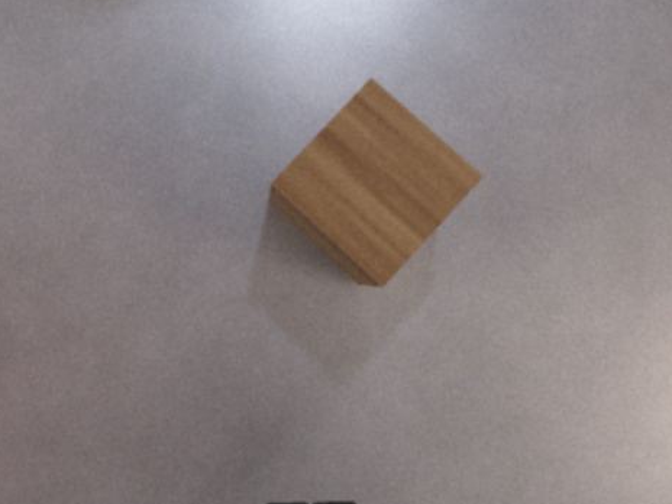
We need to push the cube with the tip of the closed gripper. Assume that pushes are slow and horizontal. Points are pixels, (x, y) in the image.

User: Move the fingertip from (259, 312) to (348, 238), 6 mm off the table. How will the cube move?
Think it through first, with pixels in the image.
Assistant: In the image, it goes mostly right.
The center of mass is at (364, 190). Projected to the push's height, it's at (356, 196).
The push's line passes below the center of mass.
Pushing right, below the center of mass, turns it counterclockwise.
Answer: It slides, and turns counterclockwise by about 25° (seen from above).
